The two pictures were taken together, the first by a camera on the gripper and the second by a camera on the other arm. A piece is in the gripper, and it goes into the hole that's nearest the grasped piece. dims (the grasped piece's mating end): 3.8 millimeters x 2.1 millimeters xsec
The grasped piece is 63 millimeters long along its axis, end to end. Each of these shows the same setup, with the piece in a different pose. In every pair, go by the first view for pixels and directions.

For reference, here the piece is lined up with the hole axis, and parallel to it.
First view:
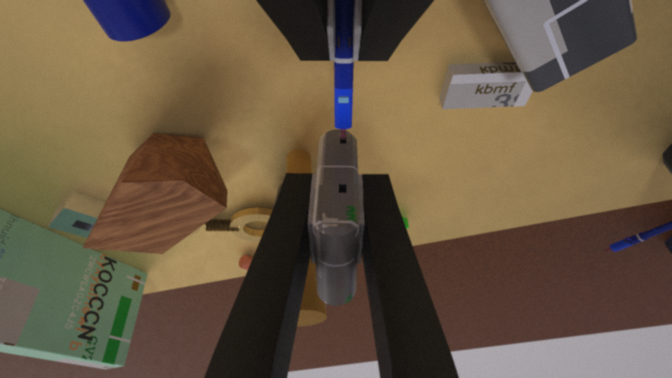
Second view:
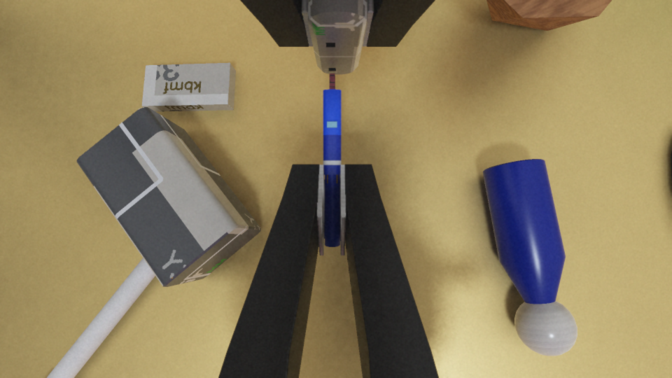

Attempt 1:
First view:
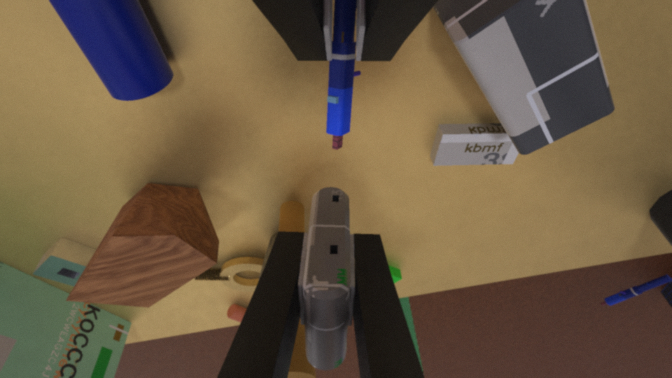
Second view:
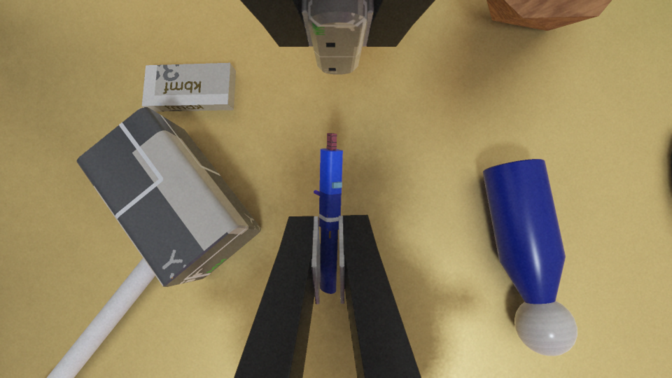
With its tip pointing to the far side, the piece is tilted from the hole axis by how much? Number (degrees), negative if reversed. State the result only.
-9

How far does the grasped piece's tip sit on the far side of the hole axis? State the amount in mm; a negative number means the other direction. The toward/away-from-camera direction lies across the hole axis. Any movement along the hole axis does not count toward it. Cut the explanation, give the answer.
0.0

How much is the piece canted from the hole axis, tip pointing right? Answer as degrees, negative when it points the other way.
-2

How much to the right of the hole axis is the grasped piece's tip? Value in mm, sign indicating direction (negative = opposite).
0.1

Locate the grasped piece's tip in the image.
[337, 147]

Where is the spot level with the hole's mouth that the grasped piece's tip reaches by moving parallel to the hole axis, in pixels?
[335, 198]

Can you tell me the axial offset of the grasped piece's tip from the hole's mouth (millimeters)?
23.2

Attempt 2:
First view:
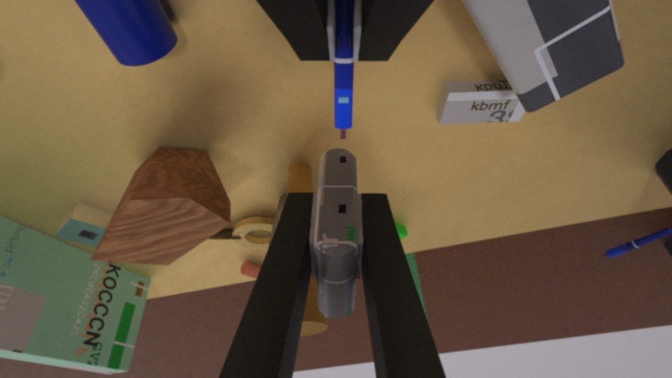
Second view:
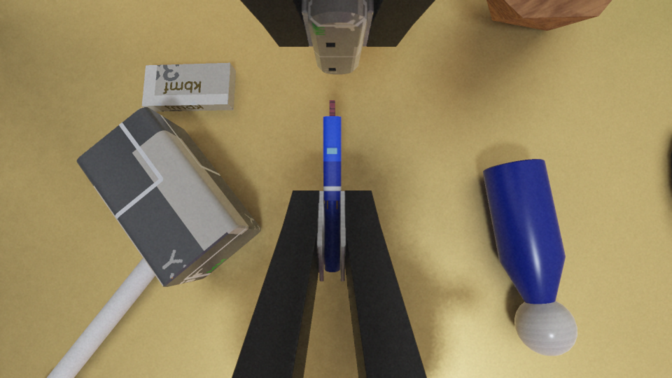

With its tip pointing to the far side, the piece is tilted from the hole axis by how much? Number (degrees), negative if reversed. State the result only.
0

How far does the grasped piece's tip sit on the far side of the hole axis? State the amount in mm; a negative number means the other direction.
0.2

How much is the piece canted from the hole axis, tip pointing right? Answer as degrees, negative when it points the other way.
0

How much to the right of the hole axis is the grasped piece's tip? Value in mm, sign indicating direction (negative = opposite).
0.0

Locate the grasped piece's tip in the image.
[343, 136]

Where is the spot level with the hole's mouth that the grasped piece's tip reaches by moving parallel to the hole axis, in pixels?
[342, 159]

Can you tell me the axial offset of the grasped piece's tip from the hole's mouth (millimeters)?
11.3

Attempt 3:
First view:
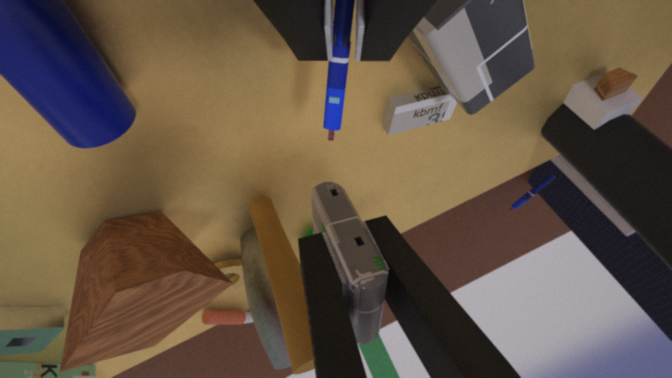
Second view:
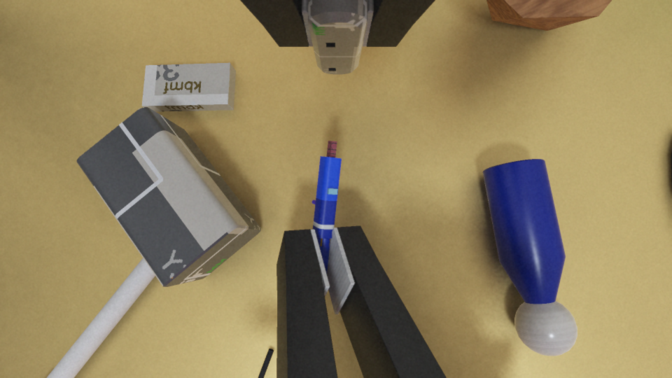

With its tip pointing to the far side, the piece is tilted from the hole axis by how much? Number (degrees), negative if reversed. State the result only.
-2

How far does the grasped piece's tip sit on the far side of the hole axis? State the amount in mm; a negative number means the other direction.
2.8

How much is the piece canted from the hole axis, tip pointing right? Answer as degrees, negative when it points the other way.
-6

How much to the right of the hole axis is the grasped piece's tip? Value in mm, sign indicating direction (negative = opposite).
-1.0

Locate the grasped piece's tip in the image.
[331, 138]

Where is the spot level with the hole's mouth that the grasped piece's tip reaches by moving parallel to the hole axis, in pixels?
[331, 188]

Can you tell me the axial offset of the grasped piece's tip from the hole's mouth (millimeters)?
25.9
